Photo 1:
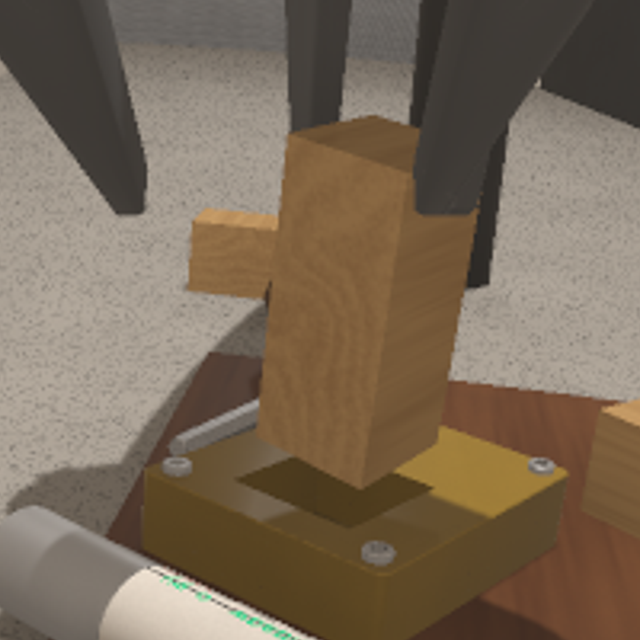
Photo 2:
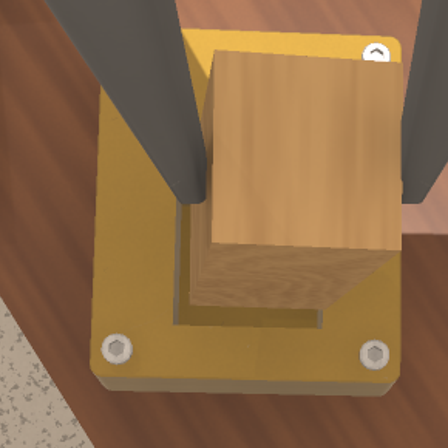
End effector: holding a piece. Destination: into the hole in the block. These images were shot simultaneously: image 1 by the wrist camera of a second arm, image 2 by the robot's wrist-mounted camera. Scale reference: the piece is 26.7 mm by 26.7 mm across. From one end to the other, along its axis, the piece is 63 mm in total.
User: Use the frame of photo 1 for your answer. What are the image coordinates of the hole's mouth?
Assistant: [335, 484]
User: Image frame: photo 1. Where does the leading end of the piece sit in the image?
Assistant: [347, 440]
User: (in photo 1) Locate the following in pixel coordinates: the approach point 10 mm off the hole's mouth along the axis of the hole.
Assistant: [339, 439]
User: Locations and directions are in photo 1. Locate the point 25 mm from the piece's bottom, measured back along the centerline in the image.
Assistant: [363, 329]
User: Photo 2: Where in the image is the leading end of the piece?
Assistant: [258, 239]
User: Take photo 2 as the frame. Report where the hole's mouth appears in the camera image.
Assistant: [249, 254]
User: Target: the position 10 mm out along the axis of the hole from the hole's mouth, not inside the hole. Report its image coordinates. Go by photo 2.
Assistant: [249, 239]
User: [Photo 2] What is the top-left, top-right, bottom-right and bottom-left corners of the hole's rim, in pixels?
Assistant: [176, 180], [324, 184], [322, 328], [172, 325]
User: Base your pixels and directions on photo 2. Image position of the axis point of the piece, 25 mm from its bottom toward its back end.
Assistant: [274, 211]
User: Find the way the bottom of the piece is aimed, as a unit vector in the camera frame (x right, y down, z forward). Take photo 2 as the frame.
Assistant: [-0.15, 0.02, 0.99]
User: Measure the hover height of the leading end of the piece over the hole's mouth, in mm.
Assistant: 10.5
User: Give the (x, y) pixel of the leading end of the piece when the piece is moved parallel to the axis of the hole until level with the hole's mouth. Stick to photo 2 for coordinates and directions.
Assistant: [258, 254]
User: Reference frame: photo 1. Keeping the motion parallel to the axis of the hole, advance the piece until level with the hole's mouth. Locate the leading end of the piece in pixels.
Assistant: [342, 486]
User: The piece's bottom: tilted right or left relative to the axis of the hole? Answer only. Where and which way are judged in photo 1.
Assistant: Left
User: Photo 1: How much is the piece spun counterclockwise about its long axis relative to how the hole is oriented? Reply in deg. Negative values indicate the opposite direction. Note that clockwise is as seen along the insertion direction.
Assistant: 0.7
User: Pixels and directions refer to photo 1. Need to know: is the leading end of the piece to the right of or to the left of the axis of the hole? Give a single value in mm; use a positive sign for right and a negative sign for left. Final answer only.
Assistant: 1.5
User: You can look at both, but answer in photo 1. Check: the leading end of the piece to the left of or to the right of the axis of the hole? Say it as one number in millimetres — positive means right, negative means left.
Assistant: 1.5
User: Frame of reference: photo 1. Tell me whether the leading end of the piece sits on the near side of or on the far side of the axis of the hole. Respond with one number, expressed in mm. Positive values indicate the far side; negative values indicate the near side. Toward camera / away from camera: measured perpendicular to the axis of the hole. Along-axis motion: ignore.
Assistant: -1.1
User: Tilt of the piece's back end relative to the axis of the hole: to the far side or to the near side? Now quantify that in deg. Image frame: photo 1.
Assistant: 8.0° to the near side
